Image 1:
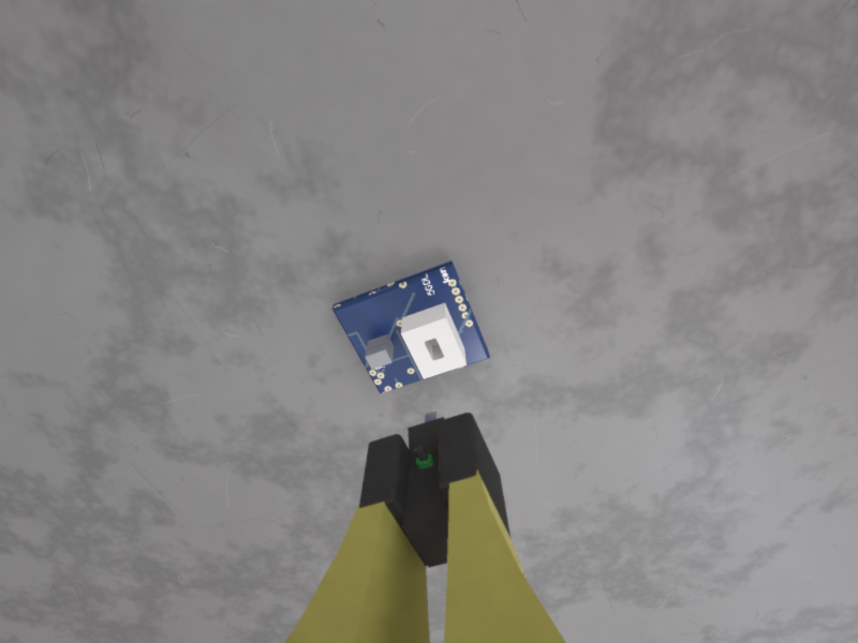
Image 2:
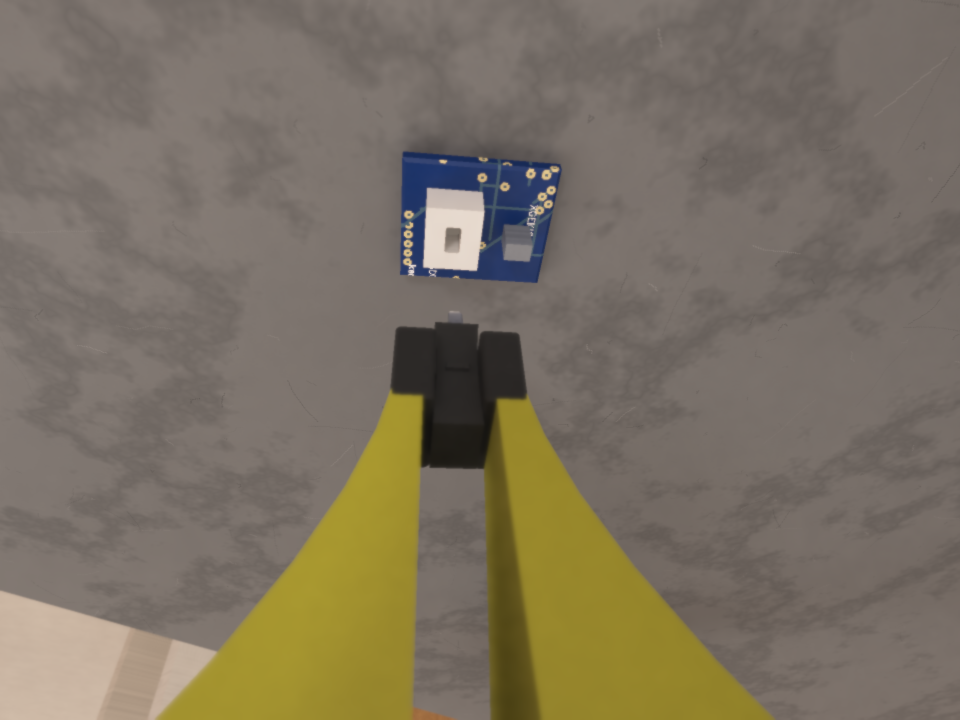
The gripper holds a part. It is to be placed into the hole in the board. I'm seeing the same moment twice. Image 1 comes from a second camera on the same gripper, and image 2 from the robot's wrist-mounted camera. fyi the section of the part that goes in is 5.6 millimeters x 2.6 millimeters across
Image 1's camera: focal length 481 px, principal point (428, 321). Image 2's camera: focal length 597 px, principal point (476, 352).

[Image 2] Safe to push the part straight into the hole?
Yes. It's lined up and straight, so guide it straight in.
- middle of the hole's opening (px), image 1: (434, 349)
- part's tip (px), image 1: (435, 417)
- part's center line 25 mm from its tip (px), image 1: (437, 520)
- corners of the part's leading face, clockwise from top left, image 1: (427, 411), (436, 409), (443, 423), (434, 425)
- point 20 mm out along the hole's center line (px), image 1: (435, 399)
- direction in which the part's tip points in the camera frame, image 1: [0.00, -0.49, 0.87]
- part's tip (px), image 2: (453, 319)
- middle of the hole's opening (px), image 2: (452, 240)
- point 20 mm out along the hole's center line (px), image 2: (453, 299)
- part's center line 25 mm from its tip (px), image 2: (455, 426)
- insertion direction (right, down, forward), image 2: [-0.04, -0.69, 0.72]
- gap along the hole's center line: 26.0 mm
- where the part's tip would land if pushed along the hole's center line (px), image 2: (452, 240)
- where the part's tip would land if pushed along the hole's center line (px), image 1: (434, 349)
